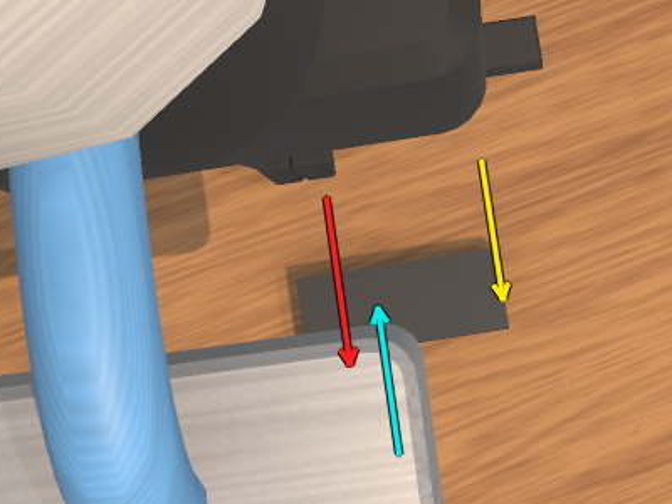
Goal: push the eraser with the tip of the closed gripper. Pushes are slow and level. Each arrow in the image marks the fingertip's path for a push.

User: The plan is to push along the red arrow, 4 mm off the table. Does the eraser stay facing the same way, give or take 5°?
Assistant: No
